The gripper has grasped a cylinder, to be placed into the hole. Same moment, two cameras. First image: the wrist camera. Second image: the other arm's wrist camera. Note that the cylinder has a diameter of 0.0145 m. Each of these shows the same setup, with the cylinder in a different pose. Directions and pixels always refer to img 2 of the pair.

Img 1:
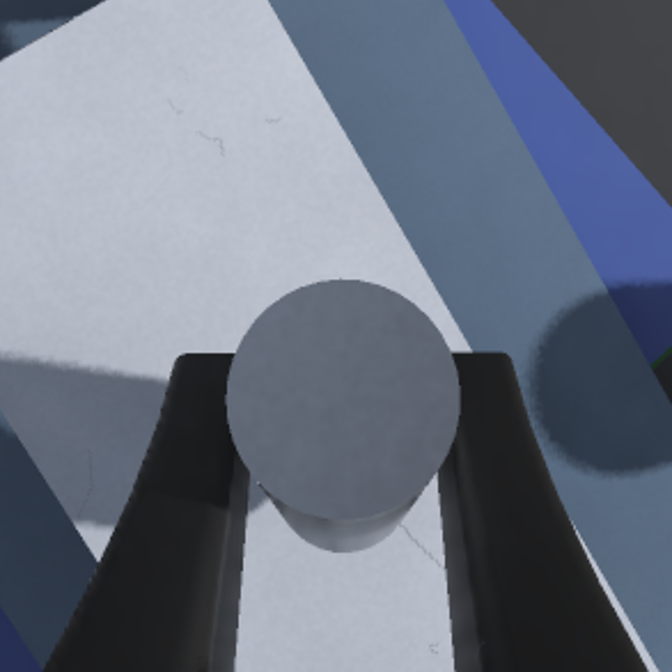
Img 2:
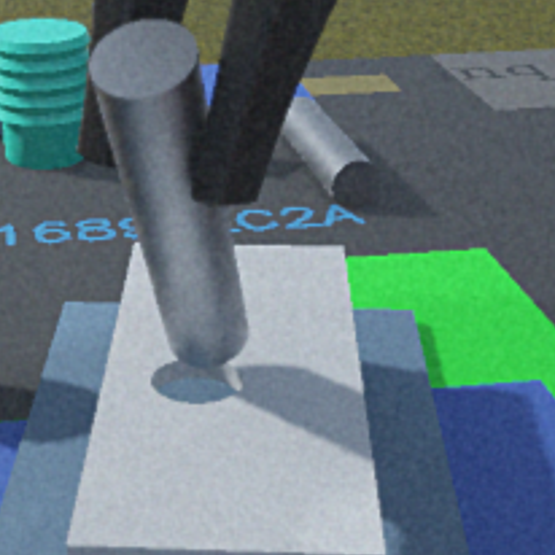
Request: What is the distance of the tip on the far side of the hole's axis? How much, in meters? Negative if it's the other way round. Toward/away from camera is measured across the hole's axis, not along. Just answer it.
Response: 0.006
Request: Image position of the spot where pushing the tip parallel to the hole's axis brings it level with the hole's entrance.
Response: (207, 364)

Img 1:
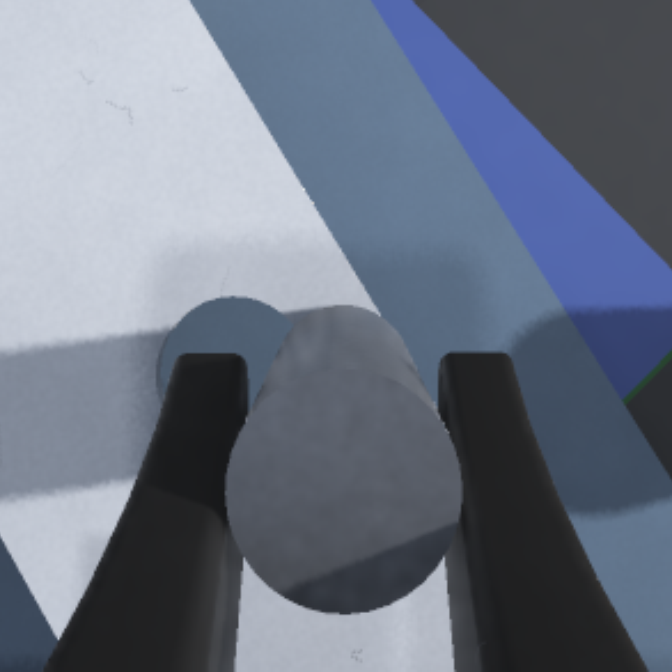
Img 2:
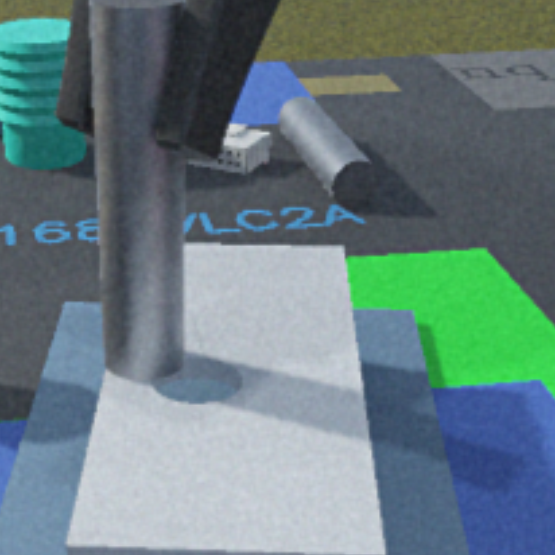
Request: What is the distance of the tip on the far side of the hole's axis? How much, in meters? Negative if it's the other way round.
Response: 0.007
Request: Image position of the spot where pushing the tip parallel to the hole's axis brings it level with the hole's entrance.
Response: (144, 362)

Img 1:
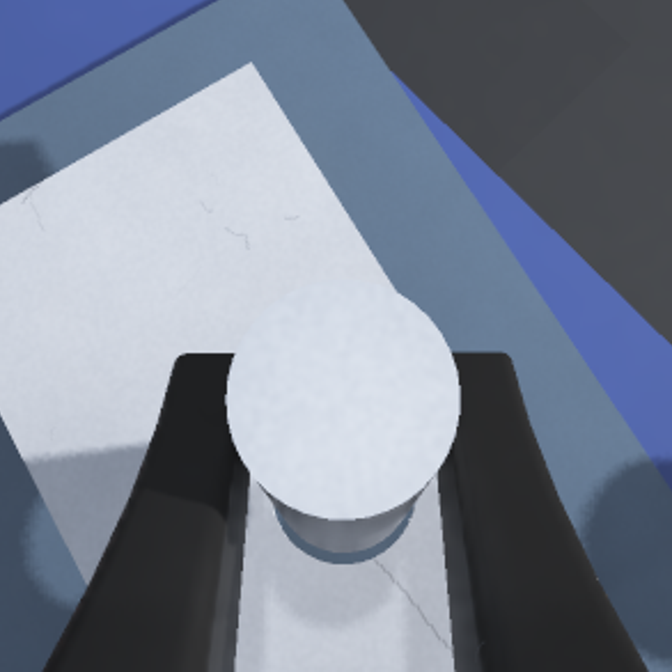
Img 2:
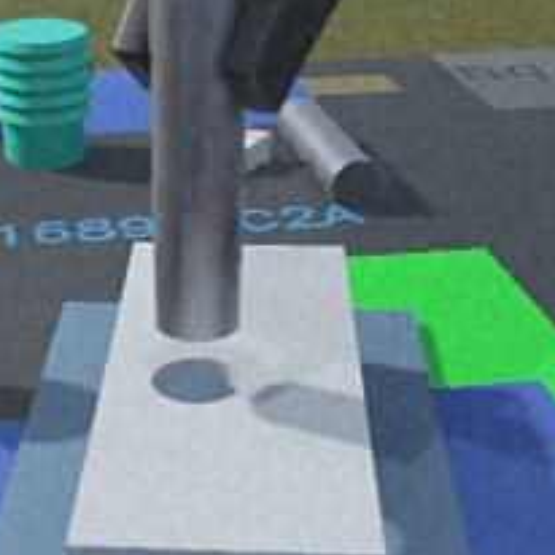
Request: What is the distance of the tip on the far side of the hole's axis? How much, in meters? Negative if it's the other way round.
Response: 0.000
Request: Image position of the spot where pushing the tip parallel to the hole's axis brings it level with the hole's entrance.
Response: (196, 380)
